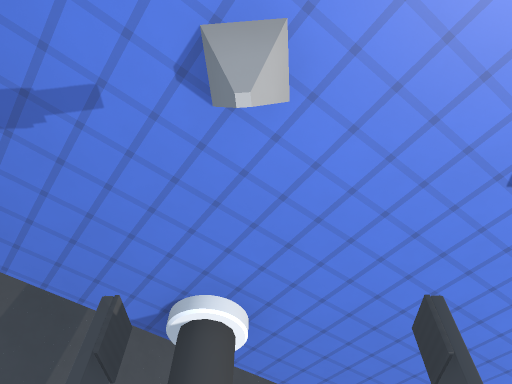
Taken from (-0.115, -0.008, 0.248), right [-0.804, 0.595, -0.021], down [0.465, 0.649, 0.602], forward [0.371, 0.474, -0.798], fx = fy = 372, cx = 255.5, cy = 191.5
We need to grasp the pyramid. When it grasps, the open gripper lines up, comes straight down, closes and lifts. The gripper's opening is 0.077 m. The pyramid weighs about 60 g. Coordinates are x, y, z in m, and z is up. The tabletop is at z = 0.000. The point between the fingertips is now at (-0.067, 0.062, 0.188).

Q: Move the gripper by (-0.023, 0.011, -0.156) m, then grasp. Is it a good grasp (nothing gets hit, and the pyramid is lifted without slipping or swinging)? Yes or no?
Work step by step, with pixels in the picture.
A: Open fingertips: (244, 81) and (375, 78)
Their height above the table: 0.033 m
Way in: a finger hits the pyramid at (242, 107).
Answer: No

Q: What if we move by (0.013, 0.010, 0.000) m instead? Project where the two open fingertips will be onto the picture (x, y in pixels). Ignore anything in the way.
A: (123, 344) and (387, 344)

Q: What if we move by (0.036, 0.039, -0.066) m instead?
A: (176, 261) and (332, 260)
